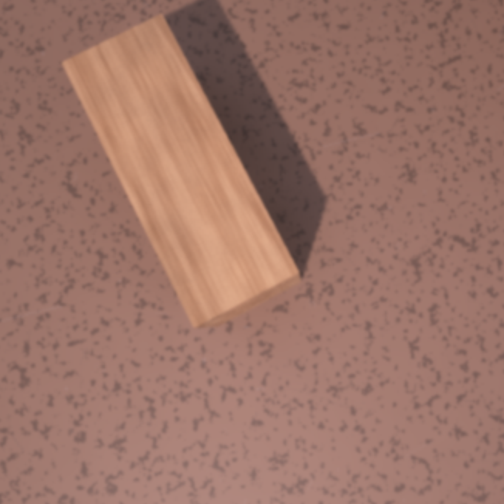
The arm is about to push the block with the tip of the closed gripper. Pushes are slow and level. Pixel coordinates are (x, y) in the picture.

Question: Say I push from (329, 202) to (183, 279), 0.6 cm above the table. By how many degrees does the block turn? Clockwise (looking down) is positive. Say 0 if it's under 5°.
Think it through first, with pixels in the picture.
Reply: In the picture, it goes mostly left.
The center of mass is at (192, 182). Projected to the push's height, it's at (201, 193).
The push's line passes below the center of mass.
Pushing left, below the center of mass, turns it clockwise.
Answer: 50
